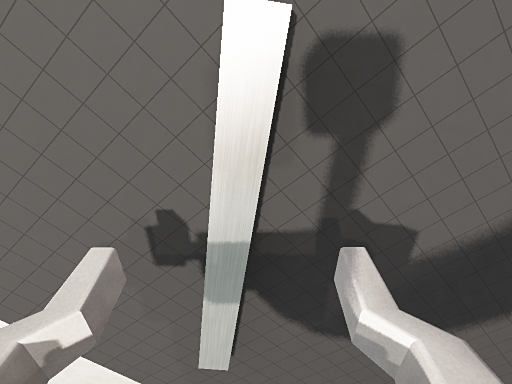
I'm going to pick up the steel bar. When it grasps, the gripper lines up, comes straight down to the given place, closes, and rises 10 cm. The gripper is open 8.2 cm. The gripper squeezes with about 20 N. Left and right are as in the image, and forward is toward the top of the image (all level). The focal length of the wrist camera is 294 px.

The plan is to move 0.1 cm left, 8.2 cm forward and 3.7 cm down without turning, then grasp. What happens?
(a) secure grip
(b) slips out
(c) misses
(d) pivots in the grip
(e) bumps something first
d
